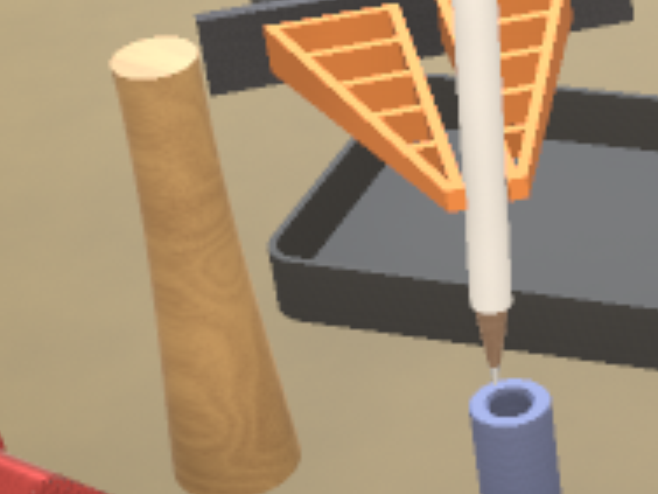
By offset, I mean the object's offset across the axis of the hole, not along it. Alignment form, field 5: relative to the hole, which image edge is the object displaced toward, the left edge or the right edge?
Left edge
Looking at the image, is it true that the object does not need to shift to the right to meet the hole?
No
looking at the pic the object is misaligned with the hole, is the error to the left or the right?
to the left
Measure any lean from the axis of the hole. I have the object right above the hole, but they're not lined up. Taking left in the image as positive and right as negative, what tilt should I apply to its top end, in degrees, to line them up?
3°
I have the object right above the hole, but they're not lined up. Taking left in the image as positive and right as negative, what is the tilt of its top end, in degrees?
-3°
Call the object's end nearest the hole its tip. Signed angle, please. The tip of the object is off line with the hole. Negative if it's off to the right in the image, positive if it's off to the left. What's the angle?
3°
